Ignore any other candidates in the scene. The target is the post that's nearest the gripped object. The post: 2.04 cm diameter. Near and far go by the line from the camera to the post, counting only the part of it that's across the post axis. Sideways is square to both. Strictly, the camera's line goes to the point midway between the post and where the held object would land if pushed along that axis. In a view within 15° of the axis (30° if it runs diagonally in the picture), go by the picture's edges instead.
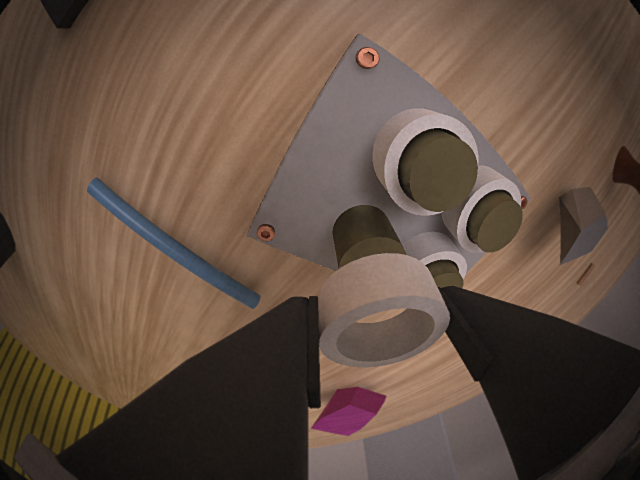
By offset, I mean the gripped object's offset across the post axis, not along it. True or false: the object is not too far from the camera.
True

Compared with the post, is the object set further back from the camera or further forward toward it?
Further forward

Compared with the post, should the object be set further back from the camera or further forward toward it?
Further back

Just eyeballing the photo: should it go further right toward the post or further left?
It should go further right.

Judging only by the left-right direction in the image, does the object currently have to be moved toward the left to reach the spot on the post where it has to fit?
No

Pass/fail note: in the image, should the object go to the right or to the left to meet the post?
To the right

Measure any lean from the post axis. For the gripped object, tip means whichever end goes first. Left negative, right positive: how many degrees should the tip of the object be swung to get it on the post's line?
-2°

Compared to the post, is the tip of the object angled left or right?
Right.
